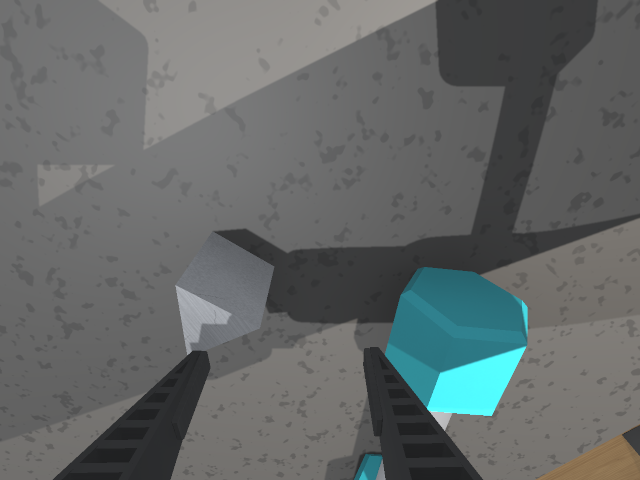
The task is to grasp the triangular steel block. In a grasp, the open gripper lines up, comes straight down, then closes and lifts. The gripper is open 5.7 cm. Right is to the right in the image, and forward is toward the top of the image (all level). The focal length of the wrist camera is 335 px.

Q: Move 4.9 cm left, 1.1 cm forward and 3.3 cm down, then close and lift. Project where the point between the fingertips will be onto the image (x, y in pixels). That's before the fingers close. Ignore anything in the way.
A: (180, 283)

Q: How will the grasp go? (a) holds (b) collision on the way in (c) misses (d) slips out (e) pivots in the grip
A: b

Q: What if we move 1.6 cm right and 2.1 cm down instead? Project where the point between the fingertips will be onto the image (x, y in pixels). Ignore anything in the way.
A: (327, 320)

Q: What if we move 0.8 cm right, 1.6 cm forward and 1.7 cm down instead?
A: (307, 295)
